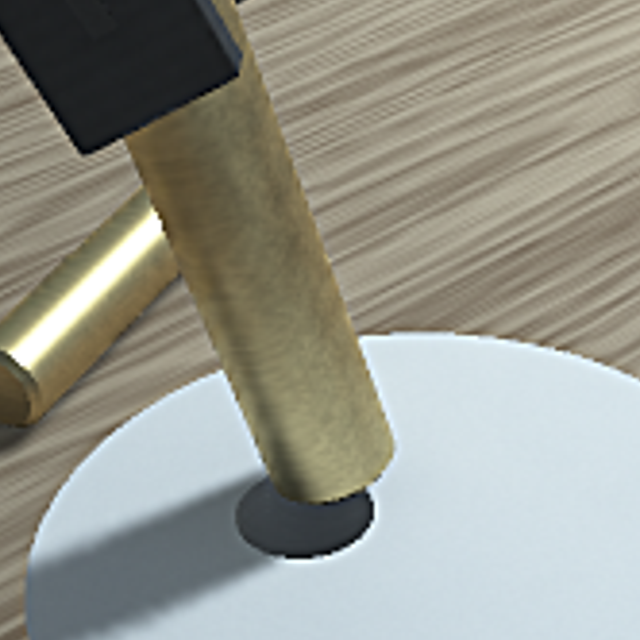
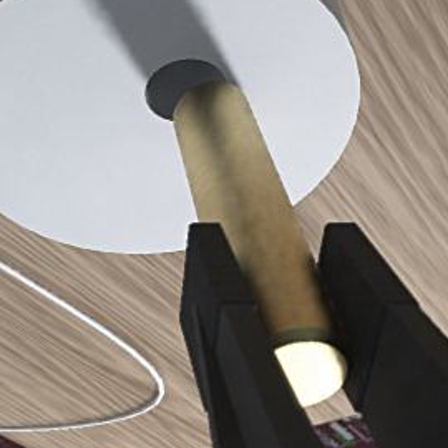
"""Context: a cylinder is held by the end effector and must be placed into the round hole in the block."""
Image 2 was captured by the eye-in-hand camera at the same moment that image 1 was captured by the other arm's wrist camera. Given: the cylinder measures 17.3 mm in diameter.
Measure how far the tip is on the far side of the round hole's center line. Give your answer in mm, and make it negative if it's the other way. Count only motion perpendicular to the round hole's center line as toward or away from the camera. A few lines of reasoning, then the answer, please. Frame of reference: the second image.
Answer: The second image: tip at (209, 112), round hole at (185, 91)
The first image: tip at (337, 470), round hole at (304, 512)
Let g be the gap along the axis, d the offset away from the second image's camera, and s the offset to the right in the second image
s ≈ 4.9 mm
In the second image it looks 5.3 mm out along the axis: 0.67 g + 0.74 d - 0.01 s = 5.3
In the first image it looks 4.8 mm across the axis (right is positive): 0.99 d - 0.13 s = 4.8
Solving: g = 1.9 mm, d = 5.5 mm
Answer: 5.5
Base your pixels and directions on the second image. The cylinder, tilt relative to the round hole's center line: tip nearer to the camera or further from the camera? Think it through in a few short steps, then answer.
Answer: If it were straight, the cylinder would be seen about 43° from end-on
It's seen about 30° from end-on
Its rear end leans 43 - 30 = 13° nearer to the camera, so its tip points further from the camera
Answer: Further
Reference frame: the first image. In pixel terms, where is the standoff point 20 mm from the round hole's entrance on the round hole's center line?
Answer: (293, 388)
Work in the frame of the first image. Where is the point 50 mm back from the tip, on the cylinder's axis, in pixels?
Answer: (202, 131)
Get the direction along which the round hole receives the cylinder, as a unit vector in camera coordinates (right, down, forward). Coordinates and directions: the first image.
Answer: [0.07, 0.72, 0.69]
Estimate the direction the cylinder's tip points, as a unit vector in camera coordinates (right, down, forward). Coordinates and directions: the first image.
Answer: [0.32, 0.72, 0.62]
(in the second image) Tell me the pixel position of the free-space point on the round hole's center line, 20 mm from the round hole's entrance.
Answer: (190, 156)
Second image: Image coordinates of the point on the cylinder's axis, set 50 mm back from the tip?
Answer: (254, 245)
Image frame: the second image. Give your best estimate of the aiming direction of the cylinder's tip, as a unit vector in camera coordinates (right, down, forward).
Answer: [0.00, -0.65, 0.76]
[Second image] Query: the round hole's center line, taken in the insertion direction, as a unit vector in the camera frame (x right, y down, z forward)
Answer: [0.05, -0.82, 0.57]
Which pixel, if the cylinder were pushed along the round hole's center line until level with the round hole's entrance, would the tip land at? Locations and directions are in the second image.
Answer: (209, 106)
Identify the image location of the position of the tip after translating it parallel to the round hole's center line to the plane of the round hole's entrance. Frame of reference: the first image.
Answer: (338, 482)
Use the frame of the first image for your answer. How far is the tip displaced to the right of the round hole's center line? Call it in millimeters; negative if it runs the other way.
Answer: 4.7
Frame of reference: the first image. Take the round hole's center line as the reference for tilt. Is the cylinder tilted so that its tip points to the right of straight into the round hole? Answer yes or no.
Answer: yes
